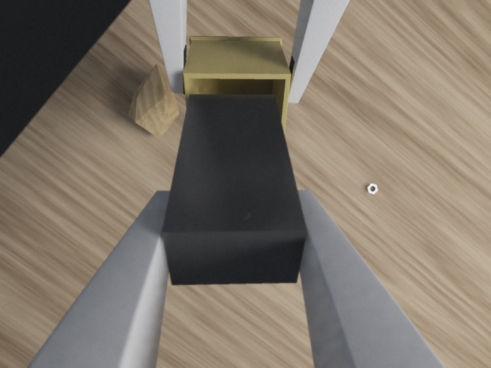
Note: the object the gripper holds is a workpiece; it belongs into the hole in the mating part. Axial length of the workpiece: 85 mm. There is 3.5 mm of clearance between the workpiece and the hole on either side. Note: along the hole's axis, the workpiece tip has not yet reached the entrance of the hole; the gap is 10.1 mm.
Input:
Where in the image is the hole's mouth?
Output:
(237, 108)
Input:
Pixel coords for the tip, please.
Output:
(232, 117)
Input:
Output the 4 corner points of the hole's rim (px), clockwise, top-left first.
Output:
(188, 78), (285, 79), (280, 135), (192, 135)
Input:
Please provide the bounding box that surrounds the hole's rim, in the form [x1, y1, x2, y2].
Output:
[188, 78, 285, 135]
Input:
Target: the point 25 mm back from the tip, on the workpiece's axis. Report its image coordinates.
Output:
(232, 146)
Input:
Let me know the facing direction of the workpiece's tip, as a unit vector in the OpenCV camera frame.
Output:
[-0.04, -0.63, 0.77]
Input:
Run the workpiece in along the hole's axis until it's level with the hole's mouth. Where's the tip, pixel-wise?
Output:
(232, 107)
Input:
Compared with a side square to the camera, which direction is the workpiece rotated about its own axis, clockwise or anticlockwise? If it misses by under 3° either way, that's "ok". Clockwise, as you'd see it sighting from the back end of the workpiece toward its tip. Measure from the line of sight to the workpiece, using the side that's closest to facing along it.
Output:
ok
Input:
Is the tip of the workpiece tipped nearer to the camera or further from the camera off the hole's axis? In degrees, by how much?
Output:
0°
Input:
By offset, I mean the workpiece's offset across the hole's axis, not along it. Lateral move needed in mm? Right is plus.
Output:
2.3 mm
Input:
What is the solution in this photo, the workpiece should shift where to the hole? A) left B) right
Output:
B
